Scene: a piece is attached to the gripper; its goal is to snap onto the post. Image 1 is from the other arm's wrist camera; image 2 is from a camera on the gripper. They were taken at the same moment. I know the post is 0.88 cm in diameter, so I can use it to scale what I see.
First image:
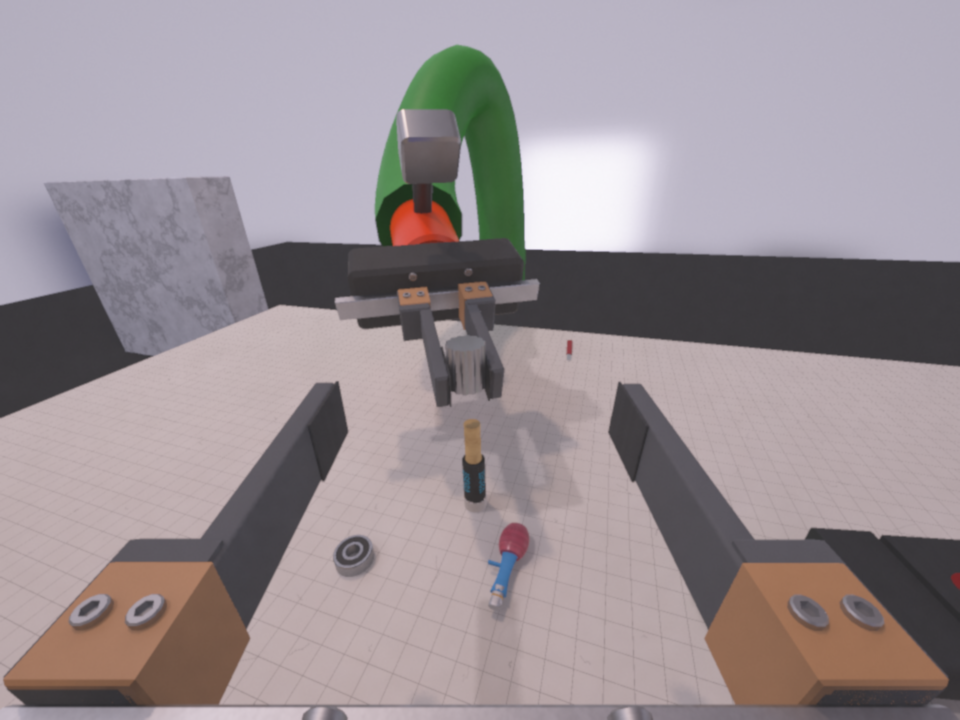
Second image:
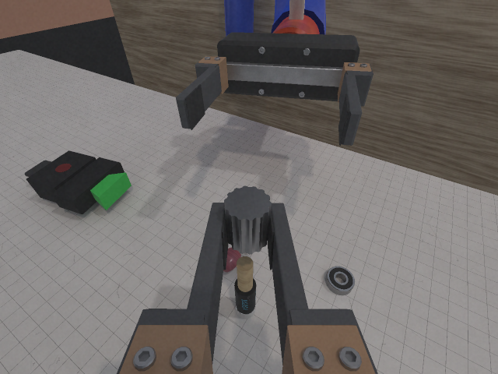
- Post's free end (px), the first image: (471, 423)
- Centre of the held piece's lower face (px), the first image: (467, 385)
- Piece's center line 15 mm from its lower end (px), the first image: (465, 358)
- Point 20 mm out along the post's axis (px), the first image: (470, 391)
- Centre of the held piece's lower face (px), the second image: (247, 236)
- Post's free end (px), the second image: (244, 263)
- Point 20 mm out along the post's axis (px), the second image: (244, 241)
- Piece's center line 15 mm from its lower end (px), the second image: (247, 215)
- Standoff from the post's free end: 23.7 mm
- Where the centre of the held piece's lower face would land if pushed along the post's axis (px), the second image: (247, 263)
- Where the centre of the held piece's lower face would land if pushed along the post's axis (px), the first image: (469, 424)
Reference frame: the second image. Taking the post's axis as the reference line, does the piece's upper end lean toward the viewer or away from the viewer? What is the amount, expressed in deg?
0.1 degrees away
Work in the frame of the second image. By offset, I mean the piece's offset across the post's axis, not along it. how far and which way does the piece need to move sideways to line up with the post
1.6 mm left
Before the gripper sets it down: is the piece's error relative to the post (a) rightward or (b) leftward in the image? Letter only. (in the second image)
a
